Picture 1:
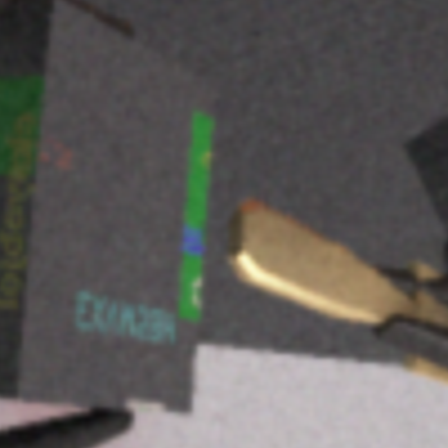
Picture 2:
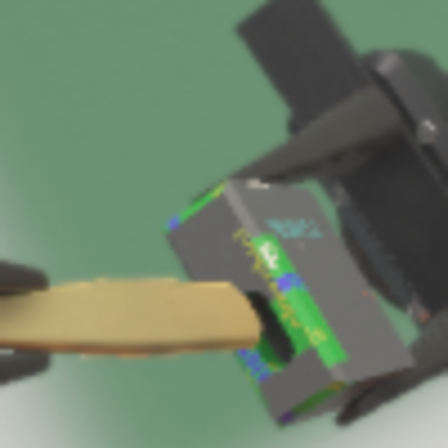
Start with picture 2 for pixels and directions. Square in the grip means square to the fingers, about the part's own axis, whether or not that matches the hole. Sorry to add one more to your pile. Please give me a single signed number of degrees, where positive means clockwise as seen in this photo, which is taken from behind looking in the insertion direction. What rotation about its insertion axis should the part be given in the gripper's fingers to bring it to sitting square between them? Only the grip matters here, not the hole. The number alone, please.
28.8
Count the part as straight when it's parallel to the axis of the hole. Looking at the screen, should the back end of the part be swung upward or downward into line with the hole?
downward
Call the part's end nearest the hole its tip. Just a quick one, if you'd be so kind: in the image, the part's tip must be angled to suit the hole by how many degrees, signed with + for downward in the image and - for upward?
-2.0°
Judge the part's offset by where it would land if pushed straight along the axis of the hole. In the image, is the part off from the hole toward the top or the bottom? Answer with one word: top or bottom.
top
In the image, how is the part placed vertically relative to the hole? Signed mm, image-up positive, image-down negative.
+2.4 mm
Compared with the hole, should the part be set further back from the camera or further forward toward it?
Further back
